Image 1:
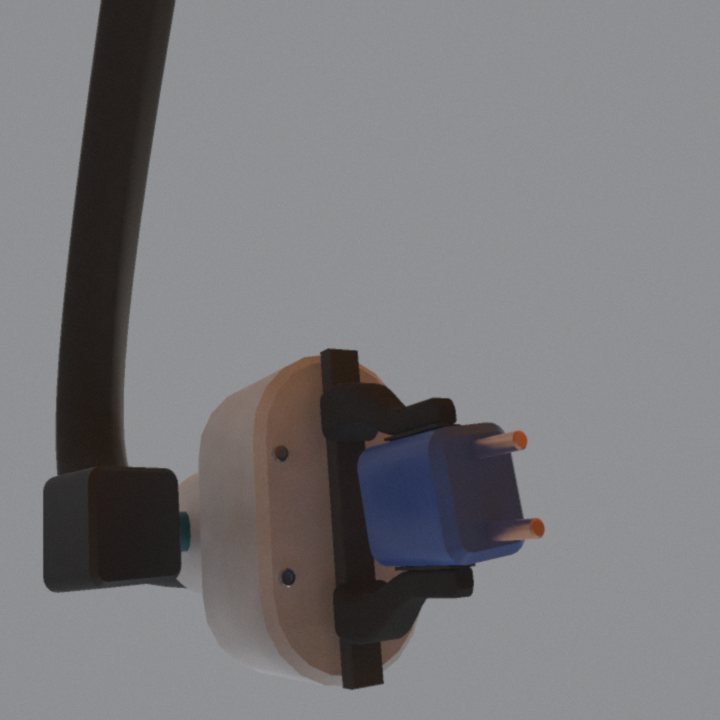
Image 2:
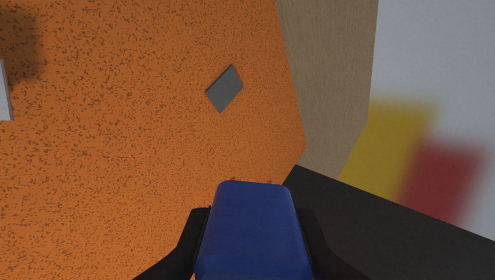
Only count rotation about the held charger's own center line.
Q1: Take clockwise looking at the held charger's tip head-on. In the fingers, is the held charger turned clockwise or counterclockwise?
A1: Counterclockwise
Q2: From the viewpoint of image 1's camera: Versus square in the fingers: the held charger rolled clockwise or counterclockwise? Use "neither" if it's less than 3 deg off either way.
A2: Counterclockwise
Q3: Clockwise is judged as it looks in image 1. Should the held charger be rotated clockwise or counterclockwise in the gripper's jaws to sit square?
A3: Clockwise
